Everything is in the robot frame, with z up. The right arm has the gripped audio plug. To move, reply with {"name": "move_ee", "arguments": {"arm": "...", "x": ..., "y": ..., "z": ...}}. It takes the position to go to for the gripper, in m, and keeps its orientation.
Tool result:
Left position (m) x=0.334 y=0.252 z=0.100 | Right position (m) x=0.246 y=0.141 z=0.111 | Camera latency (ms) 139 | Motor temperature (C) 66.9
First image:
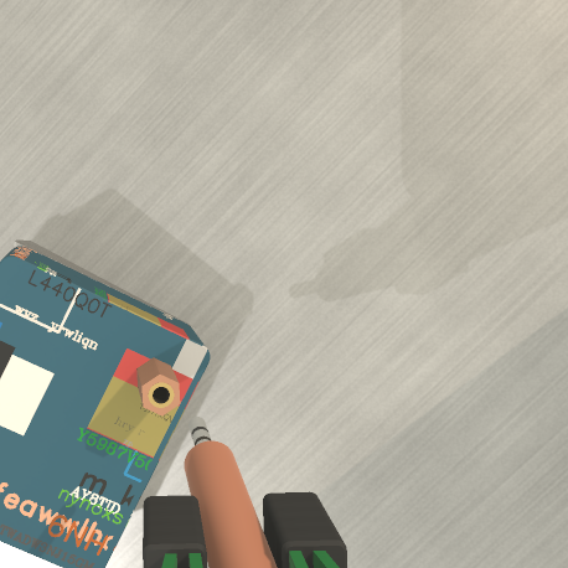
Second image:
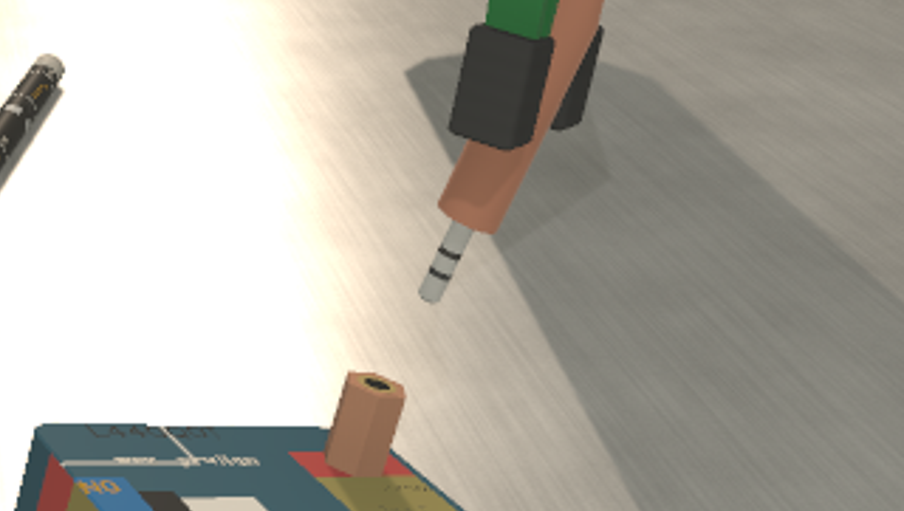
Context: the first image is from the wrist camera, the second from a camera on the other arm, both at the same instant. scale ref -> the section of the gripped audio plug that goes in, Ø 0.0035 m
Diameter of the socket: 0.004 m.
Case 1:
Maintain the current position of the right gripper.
{"name": "move_ee", "arguments": {"arm": "right", "x": 0.246, "y": 0.141, "z": 0.111}}
